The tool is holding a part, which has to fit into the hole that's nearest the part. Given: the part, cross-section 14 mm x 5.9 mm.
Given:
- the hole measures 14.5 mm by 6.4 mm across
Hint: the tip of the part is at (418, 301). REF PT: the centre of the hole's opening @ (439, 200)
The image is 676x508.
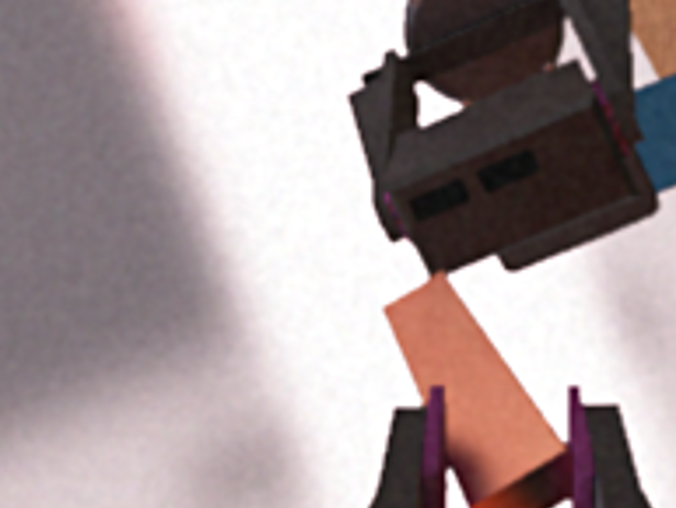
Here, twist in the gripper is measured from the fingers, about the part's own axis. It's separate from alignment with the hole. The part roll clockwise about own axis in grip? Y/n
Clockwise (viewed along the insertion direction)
no
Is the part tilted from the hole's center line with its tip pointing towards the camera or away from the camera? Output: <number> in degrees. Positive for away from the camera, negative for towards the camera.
8
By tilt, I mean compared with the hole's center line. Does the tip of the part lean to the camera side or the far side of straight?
It leans to the far side, by 8°.
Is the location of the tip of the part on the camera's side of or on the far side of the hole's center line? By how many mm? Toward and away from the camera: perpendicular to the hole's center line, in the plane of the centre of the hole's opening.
1.2 mm to the far side
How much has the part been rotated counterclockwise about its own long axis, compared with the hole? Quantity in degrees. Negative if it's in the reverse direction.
2
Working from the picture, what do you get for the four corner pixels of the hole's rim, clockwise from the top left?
(406, 200), (460, 177), (472, 200), (417, 223)
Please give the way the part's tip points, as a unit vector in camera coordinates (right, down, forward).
[-0.19, -0.08, 0.98]
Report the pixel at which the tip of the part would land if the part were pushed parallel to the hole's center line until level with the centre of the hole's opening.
(433, 204)
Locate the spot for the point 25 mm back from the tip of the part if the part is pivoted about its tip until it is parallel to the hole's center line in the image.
(408, 366)
